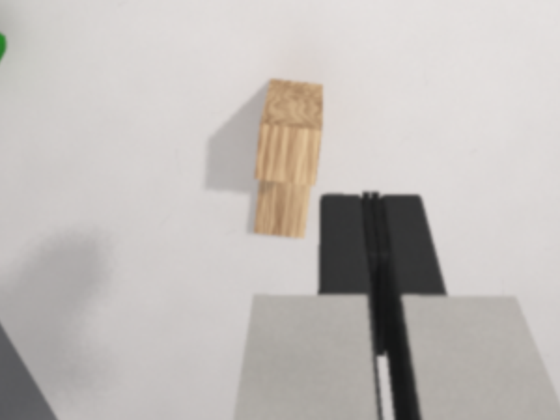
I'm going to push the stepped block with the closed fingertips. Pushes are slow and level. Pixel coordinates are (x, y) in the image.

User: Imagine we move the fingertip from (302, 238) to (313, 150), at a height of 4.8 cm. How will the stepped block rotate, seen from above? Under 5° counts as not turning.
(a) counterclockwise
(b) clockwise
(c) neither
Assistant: a
